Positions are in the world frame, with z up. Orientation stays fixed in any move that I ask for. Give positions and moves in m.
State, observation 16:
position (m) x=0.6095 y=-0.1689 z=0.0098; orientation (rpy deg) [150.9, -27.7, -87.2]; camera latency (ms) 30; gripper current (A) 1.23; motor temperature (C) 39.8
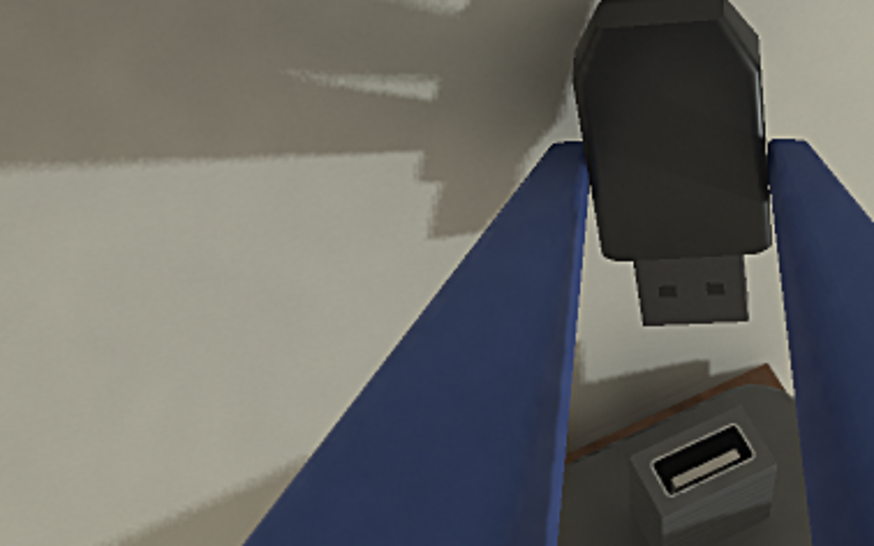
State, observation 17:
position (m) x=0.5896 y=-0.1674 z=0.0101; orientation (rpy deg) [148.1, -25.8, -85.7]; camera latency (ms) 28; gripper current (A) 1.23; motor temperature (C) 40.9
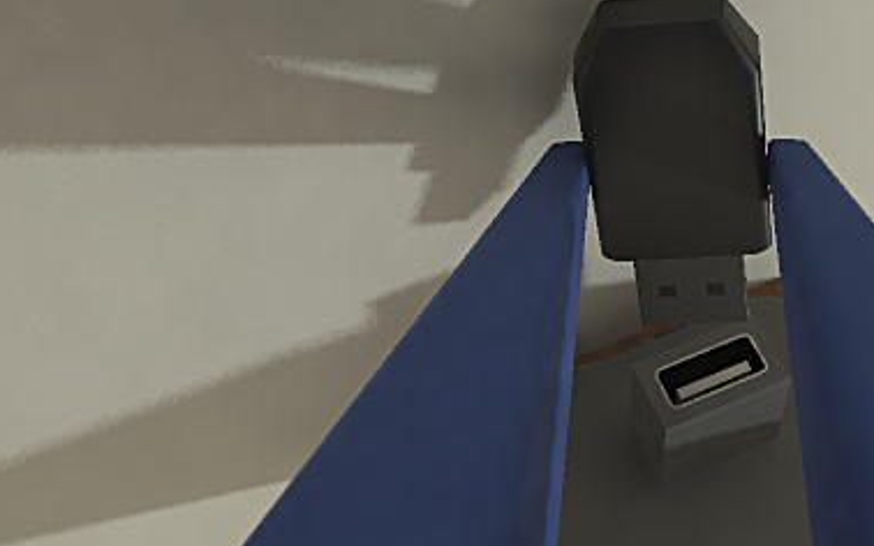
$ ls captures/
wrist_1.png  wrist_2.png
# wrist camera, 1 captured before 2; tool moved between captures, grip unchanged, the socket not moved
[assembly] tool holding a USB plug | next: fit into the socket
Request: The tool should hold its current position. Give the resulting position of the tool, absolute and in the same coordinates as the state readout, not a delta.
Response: x=0.5896 y=-0.1674 z=0.0101
